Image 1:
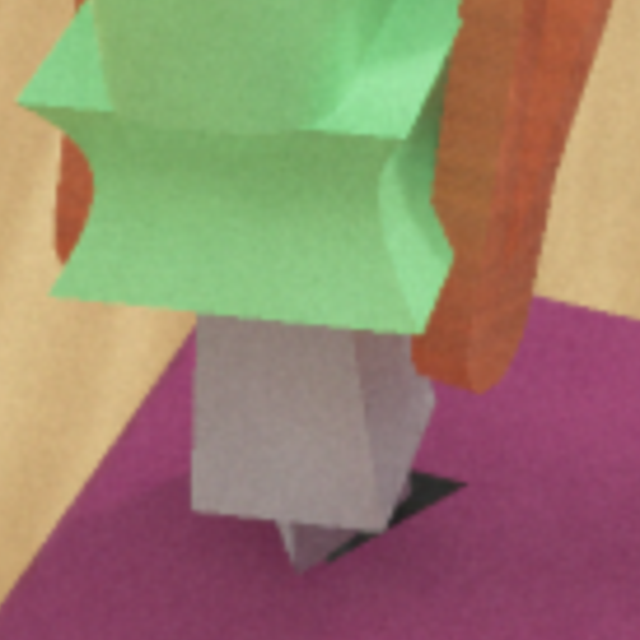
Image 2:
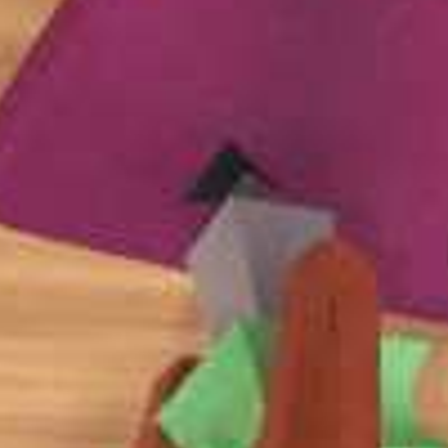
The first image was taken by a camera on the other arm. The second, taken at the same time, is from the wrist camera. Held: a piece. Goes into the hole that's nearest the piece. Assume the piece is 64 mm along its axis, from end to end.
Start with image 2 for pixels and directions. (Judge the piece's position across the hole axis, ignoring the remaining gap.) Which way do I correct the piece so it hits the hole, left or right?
left

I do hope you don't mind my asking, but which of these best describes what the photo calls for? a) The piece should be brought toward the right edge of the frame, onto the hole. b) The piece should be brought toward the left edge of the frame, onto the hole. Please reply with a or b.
b

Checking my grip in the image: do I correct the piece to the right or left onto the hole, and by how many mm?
Left, 1.8 mm

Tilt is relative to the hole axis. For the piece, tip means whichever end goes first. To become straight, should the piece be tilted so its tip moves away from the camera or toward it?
It should be tilted so its tip moves away from the camera.

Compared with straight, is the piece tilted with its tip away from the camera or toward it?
It's tilted with its tip toward the camera.

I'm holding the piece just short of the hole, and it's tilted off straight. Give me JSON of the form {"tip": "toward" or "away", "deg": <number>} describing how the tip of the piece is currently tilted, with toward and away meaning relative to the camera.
{"tip": "toward", "deg": 4}

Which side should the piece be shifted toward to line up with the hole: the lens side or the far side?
the lens side

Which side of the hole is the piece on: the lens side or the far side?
the far side

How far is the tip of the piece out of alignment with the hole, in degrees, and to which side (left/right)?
3 degrees, right

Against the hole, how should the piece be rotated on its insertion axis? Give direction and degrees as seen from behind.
Clockwise 5°
